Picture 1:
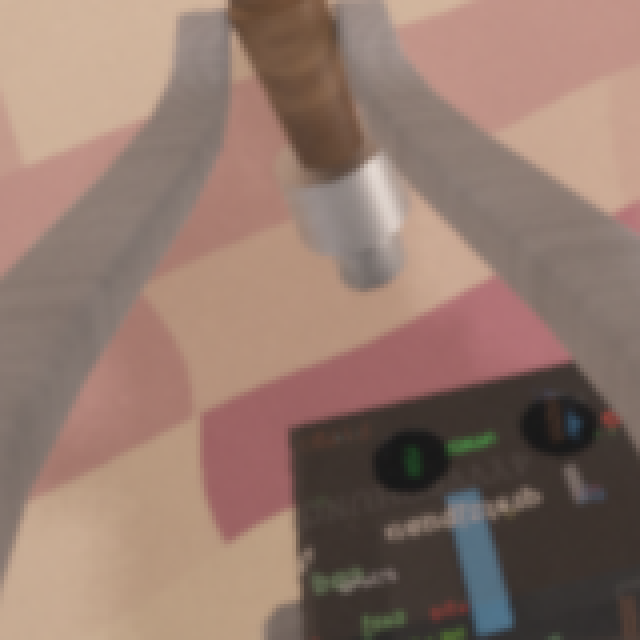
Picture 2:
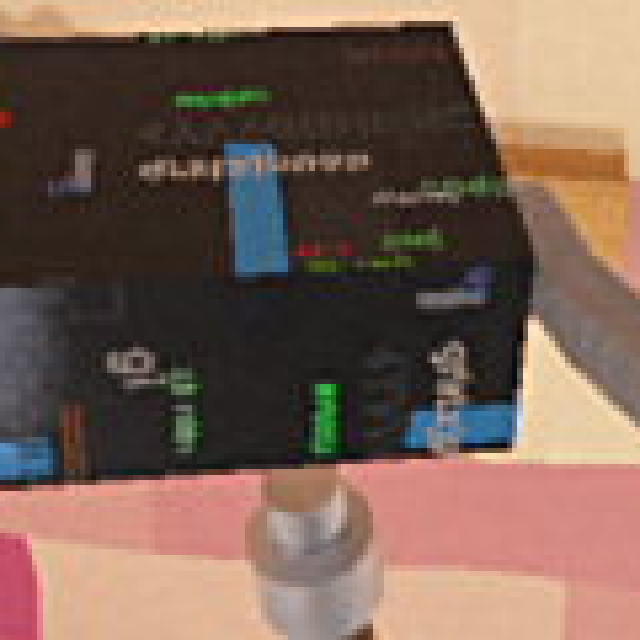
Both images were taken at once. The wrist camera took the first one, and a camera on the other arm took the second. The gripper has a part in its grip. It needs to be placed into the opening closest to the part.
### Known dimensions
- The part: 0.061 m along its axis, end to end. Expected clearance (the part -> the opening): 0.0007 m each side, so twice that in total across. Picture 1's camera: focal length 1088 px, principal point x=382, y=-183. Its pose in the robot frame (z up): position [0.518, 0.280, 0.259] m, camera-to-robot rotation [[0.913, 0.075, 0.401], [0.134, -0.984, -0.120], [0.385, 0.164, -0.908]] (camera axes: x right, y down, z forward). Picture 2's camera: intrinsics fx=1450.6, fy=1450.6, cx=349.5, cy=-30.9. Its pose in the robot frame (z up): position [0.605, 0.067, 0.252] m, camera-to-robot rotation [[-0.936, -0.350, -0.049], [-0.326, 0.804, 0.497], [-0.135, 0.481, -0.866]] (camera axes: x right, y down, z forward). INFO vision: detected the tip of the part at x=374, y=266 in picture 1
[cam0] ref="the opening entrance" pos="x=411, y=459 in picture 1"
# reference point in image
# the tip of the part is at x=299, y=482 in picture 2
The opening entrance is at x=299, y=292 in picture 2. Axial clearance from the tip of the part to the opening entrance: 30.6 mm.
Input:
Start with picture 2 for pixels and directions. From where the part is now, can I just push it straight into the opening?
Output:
Not yet. Swing the part's rear end 9° left, pivoting on its tip. Shift the part 1.8 mm to the near side. Then push it straight in.
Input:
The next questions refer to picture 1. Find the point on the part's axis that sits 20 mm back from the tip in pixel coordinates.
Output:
x=328, y=141
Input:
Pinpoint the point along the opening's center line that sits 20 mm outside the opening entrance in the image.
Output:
x=390, y=340
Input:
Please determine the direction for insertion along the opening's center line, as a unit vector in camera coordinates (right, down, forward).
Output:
[0.15, 0.96, 0.24]
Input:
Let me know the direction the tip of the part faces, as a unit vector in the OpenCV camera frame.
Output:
[0.30, 0.92, 0.25]
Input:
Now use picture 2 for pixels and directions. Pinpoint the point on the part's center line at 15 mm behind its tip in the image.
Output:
x=317, y=566
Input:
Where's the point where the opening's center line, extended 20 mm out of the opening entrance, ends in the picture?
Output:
x=297, y=429
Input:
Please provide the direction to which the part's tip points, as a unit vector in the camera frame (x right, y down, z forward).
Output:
[-0.13, -0.86, -0.50]
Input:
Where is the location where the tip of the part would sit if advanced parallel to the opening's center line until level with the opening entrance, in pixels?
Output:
x=302, y=280
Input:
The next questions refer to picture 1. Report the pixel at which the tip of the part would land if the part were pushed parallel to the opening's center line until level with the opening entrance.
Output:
x=406, y=450
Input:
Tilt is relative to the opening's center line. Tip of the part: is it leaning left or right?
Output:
Right.
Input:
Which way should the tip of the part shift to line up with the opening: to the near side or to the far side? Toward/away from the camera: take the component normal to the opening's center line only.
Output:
Near side
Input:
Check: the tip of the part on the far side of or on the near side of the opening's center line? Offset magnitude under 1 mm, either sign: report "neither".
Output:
Far side
